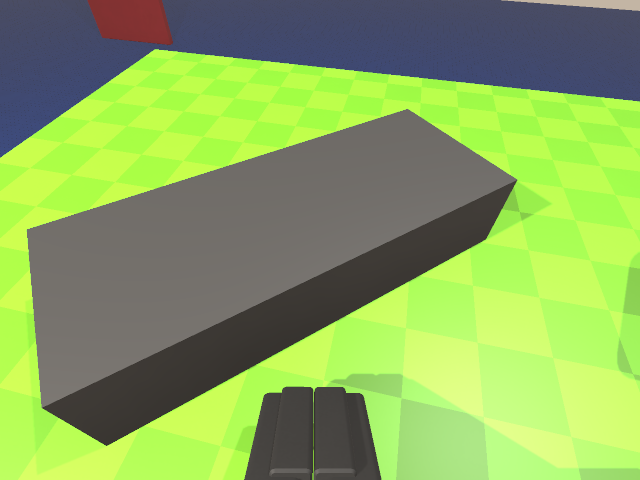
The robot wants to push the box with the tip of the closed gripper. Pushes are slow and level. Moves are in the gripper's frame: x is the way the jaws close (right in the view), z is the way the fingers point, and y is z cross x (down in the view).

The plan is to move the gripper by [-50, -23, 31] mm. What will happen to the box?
It slides, and turns clockwise by about 25° (seen from above).

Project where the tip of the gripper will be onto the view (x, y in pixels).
[171, 296]

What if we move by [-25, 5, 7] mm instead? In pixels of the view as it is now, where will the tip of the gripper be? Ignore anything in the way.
[230, 413]

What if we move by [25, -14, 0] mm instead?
[405, 369]

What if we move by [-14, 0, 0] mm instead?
[264, 415]

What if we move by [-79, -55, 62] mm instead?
[127, 198]
